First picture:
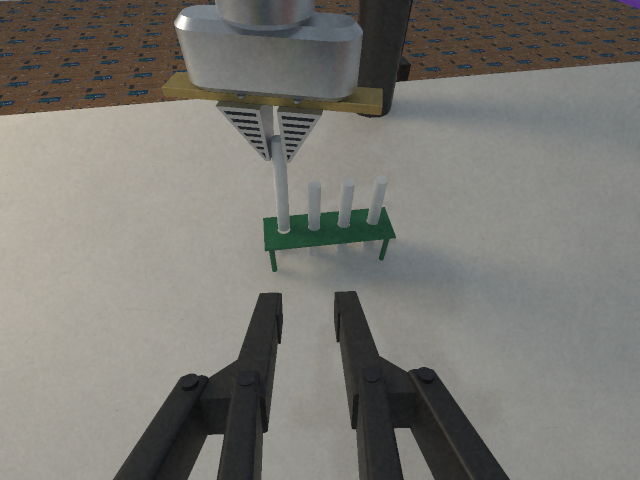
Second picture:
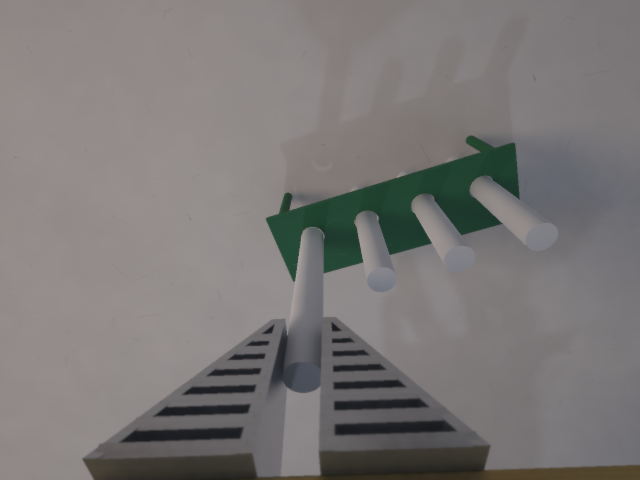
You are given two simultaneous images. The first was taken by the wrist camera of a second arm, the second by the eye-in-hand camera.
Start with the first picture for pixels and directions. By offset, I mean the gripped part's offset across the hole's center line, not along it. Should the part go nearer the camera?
Yes

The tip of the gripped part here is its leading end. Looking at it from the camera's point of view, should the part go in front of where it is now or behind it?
front

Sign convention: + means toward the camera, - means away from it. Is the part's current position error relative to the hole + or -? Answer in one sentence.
The error is -.

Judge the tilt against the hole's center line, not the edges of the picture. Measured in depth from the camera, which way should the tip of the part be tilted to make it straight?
Away from the camera

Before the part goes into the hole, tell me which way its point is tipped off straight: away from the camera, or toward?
Toward
